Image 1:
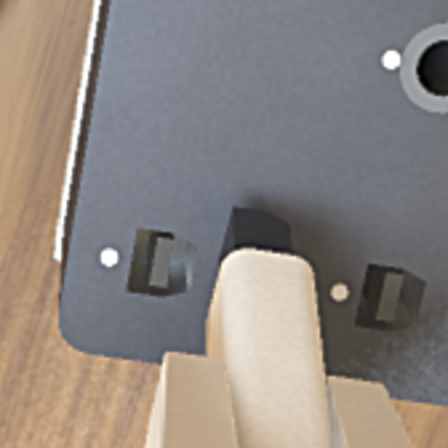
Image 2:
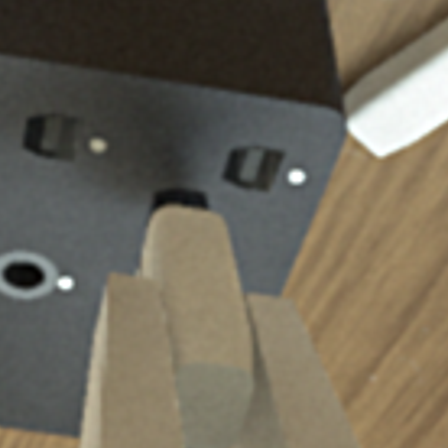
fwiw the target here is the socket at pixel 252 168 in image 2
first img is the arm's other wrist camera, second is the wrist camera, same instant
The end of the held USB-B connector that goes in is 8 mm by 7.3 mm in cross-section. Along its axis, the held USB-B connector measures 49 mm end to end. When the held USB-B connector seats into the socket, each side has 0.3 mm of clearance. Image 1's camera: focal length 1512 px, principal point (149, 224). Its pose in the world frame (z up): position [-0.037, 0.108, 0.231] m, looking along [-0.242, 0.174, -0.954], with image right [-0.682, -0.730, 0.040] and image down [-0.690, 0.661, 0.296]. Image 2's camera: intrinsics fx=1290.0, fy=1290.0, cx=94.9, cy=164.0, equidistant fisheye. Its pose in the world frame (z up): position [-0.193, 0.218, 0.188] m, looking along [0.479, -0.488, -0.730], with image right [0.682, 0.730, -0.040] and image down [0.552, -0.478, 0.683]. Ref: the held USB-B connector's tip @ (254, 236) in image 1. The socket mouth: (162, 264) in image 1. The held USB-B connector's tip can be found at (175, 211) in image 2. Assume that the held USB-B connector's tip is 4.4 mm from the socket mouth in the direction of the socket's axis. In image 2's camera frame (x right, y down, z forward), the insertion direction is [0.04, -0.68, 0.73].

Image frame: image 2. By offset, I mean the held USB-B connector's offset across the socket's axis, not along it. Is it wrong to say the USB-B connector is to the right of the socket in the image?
Yes

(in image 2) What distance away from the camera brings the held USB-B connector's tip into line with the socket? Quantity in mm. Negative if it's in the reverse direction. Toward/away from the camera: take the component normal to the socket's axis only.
-3.9

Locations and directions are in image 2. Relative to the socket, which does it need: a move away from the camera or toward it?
toward

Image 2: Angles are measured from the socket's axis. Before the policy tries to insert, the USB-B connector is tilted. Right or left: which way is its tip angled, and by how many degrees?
Left, 5 degrees

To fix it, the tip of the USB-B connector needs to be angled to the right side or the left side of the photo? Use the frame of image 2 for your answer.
It needs to be angled to the right side.

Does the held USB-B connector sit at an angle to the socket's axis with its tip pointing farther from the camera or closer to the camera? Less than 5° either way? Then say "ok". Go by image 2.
farther

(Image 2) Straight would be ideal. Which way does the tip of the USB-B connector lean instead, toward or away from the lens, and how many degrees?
Away from the lens, 18°
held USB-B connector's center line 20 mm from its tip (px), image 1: (261, 342)
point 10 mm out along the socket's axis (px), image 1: (166, 291)
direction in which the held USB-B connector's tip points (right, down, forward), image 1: [0.02, -0.58, 0.82]
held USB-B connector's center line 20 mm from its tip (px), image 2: (186, 280)
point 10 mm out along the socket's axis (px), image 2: (255, 217)
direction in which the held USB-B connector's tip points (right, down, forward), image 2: [-0.02, -0.42, 0.91]
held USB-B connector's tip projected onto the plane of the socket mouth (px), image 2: (174, 190)
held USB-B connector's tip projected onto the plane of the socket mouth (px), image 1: (251, 225)
